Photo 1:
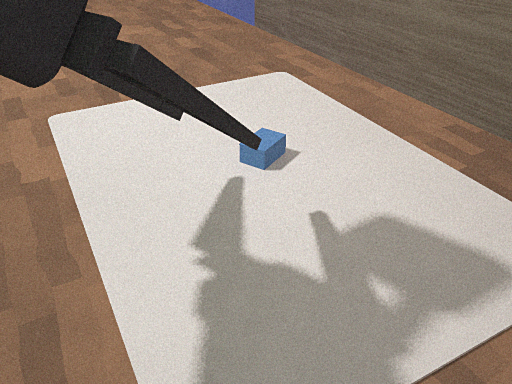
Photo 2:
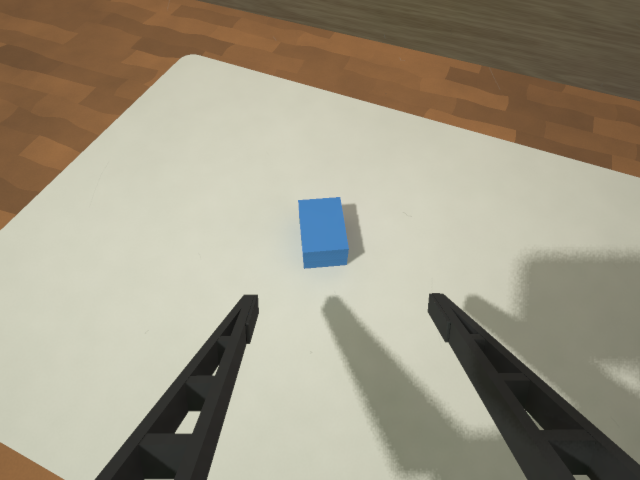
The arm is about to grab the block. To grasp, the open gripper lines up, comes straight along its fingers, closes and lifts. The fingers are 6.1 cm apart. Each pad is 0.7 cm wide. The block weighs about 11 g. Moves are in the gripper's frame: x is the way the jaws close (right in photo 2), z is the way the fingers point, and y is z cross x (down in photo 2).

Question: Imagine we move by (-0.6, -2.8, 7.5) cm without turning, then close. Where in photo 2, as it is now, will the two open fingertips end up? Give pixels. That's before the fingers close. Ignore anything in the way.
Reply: (264, 190) and (382, 190)

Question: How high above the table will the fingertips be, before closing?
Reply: 2.3 cm

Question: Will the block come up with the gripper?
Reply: No.
